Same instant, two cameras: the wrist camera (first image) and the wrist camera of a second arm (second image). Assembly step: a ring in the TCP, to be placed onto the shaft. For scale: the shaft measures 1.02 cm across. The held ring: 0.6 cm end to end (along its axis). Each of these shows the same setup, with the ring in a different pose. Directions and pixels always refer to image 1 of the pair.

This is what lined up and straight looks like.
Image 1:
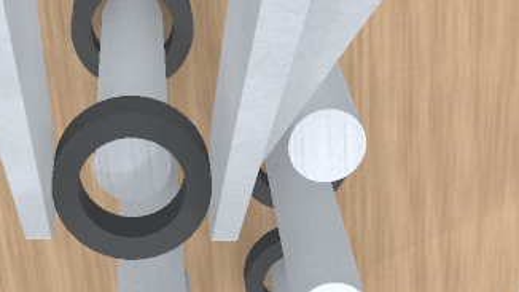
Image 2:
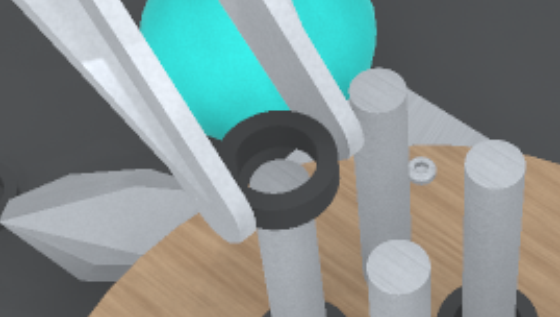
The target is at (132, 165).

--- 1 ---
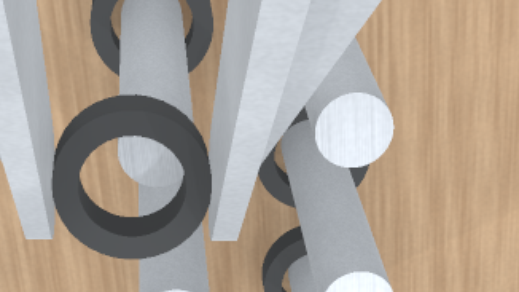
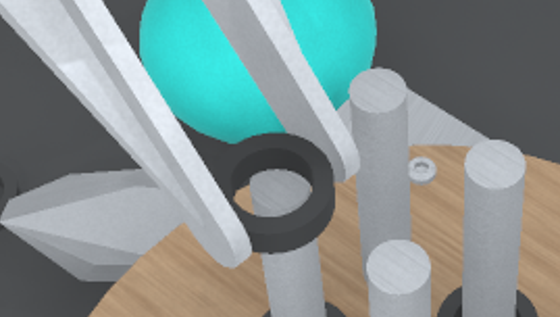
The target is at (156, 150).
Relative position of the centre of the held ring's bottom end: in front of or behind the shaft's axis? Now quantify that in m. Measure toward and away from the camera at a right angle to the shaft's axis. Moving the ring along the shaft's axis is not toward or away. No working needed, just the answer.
Behind, 0.0024 m

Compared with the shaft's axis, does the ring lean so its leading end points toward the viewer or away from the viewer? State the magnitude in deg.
0°

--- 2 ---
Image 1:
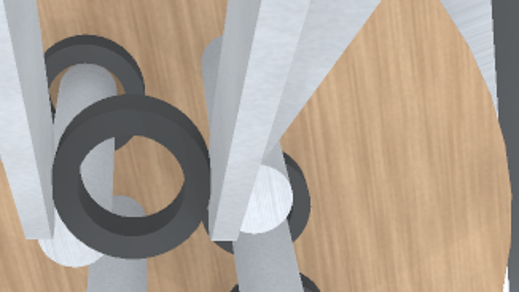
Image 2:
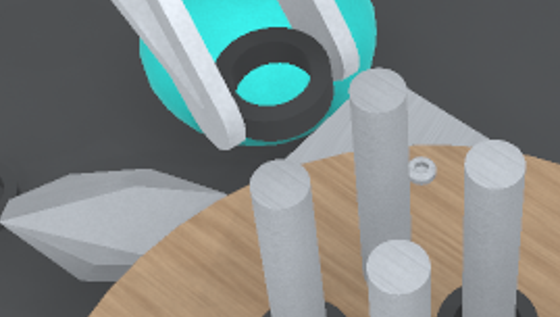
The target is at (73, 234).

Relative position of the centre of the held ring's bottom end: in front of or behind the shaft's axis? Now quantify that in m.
In front, 0.0126 m
